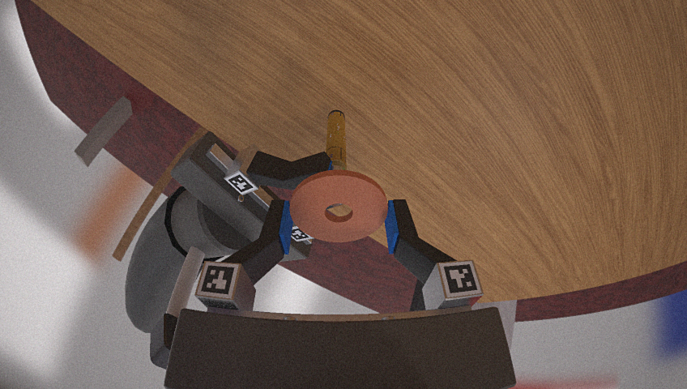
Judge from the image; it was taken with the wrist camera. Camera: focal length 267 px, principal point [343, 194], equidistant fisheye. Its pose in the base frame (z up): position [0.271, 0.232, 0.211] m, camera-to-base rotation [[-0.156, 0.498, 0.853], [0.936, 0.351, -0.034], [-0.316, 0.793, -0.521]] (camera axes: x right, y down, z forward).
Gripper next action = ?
It's lined up and straight, so push it straight on.

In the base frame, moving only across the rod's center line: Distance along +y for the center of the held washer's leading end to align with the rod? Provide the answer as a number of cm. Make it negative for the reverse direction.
-0.17

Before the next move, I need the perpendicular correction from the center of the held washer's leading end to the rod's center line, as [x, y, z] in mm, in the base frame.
[0.4, -1.7, 0.6]
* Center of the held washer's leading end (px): [338, 207]
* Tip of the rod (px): [335, 203]
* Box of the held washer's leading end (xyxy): [290, 169, 386, 236]
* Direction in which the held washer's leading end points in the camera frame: [-0.01, -0.69, 0.72]
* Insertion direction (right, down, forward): [-0.01, -0.70, 0.72]
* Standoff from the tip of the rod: 0.28 cm
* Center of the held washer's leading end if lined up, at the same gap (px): [335, 207]
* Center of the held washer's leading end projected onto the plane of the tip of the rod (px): [338, 203]
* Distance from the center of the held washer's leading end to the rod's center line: 0.18 cm
